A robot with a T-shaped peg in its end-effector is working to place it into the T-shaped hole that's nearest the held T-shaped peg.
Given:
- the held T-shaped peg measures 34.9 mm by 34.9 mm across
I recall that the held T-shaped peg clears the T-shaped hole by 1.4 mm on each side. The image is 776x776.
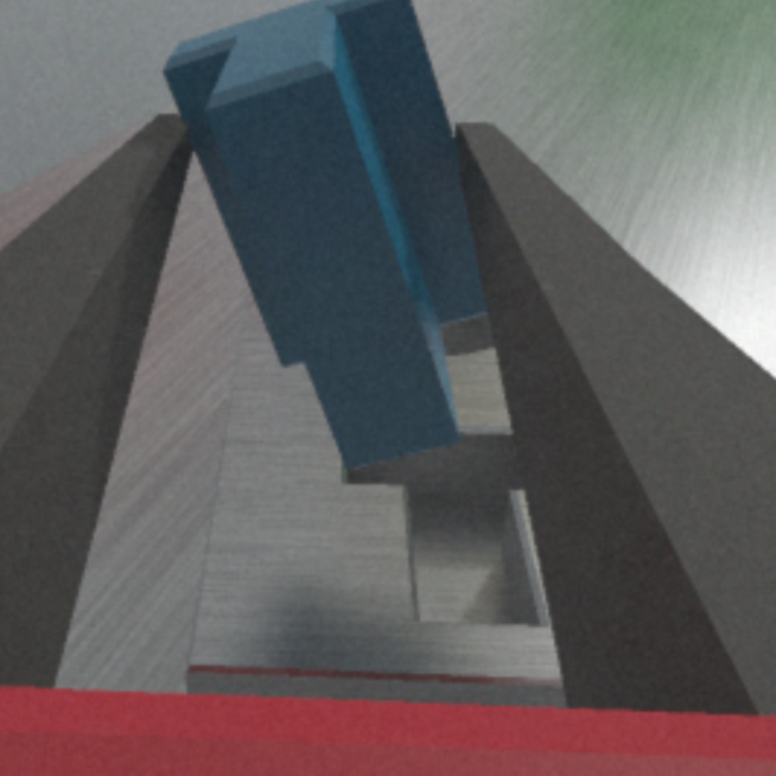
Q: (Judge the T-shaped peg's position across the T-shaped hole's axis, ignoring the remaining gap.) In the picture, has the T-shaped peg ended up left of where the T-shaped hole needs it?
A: Yes
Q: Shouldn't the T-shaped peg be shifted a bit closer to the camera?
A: No
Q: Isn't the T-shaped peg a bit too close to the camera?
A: Yes
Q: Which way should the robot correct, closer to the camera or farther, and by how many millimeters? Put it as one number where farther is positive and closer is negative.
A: +10.7 mm
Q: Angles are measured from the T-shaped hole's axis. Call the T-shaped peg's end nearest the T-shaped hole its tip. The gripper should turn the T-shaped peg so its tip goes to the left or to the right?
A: So the tip goes to the left.
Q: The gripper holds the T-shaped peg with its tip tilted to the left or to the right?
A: The tip is tilted to the right.
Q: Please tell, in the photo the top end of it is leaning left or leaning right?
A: left
